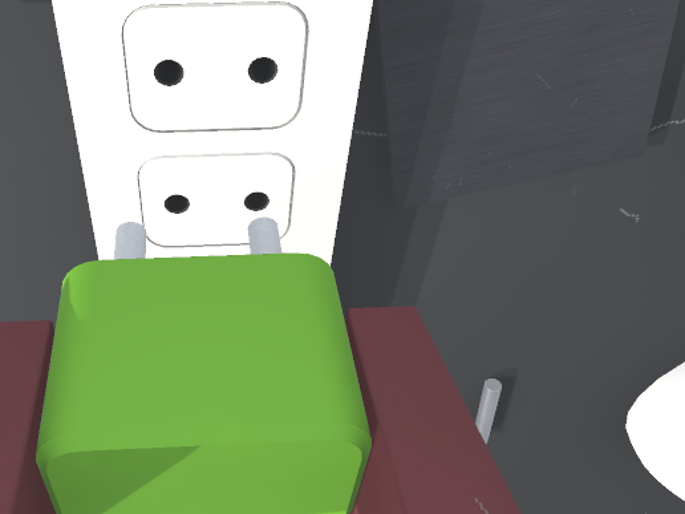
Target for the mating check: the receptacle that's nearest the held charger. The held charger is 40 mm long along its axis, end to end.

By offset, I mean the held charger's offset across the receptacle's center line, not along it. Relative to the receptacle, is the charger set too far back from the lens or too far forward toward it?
Too far forward toward the lens, 4.5 mm.
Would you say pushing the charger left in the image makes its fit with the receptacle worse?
Yes
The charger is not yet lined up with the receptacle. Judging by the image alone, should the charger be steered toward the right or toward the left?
Toward the right
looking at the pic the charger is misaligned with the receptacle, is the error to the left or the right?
to the left
